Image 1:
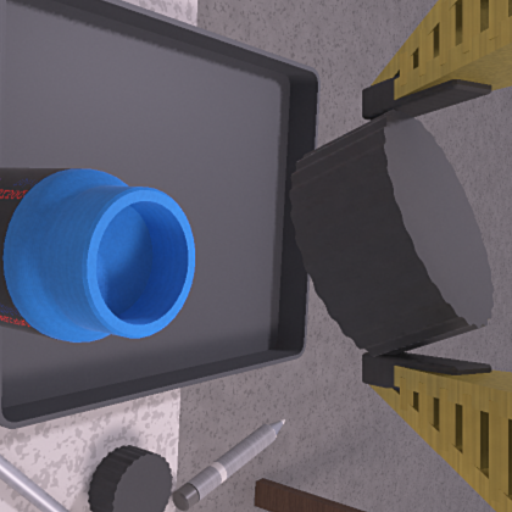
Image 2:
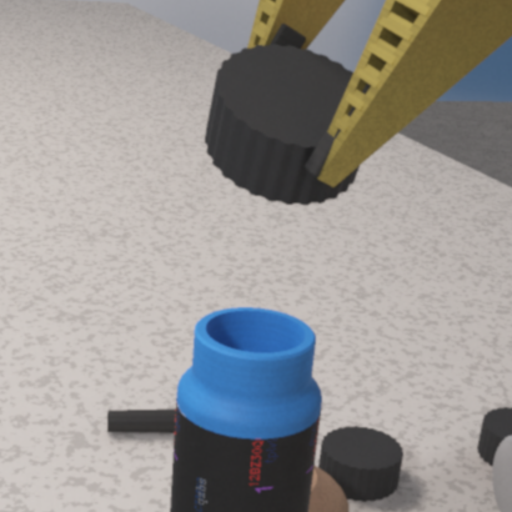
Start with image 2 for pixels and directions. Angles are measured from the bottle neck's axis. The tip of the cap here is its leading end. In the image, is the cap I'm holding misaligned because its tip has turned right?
No
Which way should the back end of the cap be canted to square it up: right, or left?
It should be canted left.
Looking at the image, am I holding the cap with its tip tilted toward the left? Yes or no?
Yes
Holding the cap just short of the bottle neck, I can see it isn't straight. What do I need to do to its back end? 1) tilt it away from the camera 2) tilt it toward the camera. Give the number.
1
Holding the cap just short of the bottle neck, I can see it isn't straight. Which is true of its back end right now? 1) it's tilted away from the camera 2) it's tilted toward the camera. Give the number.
2
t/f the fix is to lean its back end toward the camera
false
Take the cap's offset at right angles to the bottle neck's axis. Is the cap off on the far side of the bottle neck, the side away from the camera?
No
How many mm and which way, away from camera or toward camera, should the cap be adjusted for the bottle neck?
6 mm away from the camera.
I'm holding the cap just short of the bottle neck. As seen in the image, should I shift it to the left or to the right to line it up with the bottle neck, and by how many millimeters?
To the left, 2 mm
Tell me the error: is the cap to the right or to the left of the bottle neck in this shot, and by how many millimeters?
To the right, 2 millimeters
